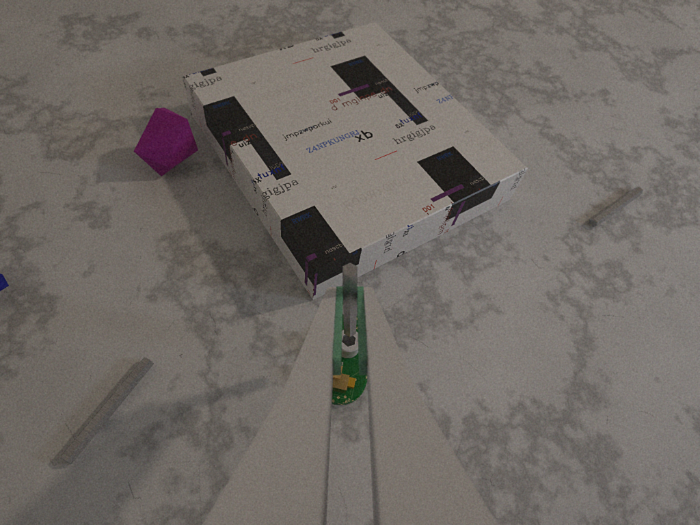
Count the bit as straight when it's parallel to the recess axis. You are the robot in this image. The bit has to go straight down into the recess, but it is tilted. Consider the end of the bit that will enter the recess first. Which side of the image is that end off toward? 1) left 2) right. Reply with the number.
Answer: 2

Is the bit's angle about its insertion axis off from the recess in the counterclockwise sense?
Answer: Yes.

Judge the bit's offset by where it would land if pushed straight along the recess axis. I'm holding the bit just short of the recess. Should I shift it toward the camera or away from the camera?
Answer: I should shift it away from the camera.

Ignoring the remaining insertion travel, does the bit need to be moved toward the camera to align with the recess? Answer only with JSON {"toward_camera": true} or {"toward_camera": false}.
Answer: {"toward_camera": false}

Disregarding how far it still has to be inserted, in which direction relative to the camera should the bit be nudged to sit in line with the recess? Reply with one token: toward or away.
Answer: away
